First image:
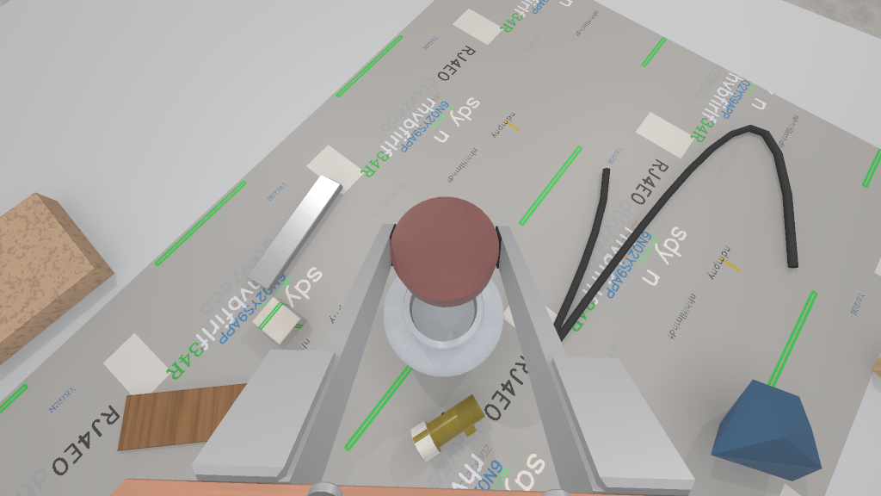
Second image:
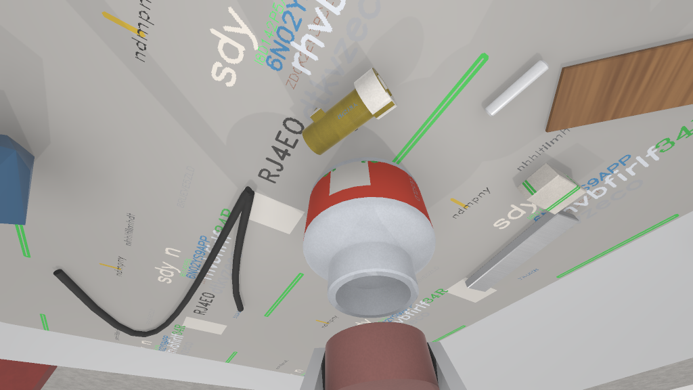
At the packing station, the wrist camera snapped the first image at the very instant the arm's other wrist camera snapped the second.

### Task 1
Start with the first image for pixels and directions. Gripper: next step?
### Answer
Tilt the gripped piece's tail end 3° right, pivoting on its leading end. Move the gripped piece 1.4 mm left and 22.4 mm down in the image. Then slide it straight on.

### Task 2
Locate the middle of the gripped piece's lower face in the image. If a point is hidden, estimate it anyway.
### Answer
[445, 258]

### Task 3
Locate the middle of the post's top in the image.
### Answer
[443, 306]

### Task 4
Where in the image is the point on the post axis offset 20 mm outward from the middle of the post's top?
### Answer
[443, 300]

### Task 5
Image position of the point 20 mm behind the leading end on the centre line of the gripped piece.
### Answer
[444, 247]

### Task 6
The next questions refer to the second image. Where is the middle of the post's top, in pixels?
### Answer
[373, 297]

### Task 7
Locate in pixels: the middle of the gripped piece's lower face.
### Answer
[375, 345]

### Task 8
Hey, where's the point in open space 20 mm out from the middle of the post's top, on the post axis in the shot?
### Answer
[377, 342]

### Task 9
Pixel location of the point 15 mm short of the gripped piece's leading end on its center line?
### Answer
[379, 380]

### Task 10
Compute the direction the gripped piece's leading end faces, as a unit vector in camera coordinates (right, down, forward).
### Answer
[-0.05, -0.63, 0.77]

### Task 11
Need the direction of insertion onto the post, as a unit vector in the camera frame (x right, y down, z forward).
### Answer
[-0.01, -0.64, 0.77]

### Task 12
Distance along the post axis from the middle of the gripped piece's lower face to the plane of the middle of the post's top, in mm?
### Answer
12.7 mm

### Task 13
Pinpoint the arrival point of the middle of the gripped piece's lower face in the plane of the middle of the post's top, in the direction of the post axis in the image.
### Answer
[373, 319]

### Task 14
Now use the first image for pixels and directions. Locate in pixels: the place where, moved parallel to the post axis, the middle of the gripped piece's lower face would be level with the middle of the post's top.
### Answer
[445, 265]
